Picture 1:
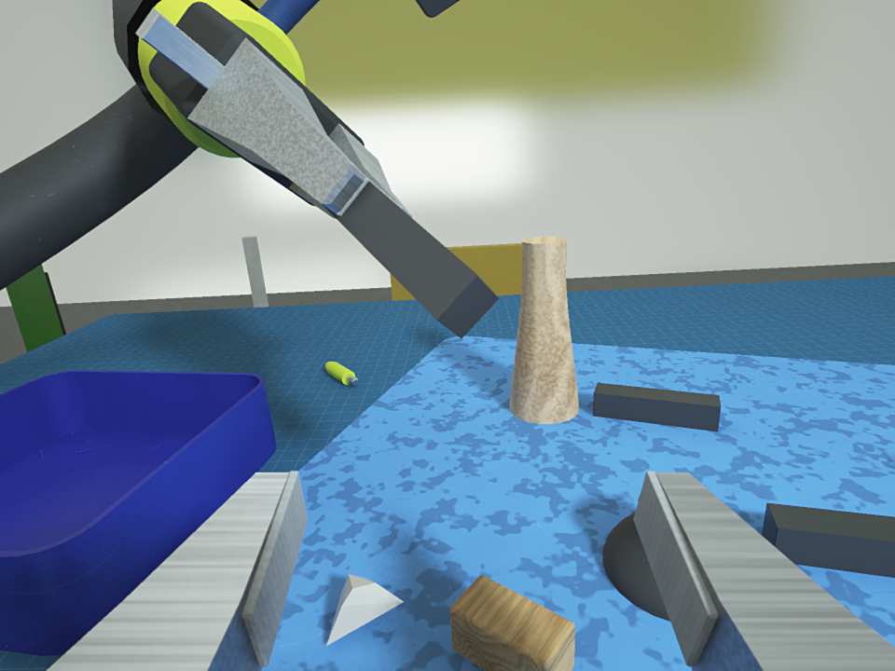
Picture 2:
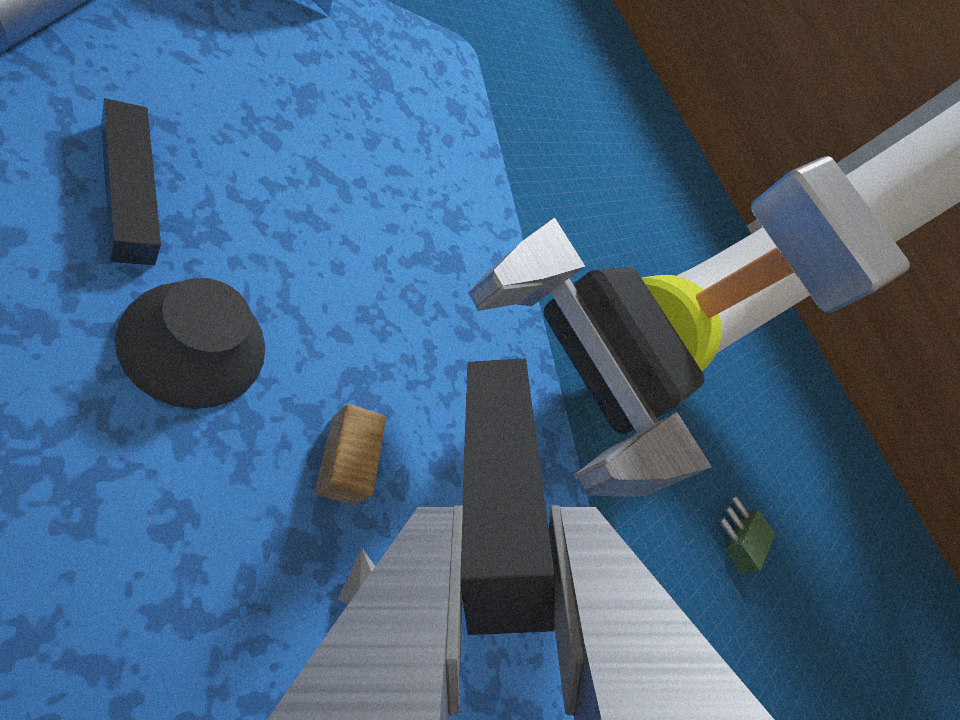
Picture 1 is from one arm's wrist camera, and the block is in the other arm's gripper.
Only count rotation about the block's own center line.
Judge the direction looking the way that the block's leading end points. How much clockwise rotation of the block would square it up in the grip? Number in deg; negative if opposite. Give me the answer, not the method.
4.1
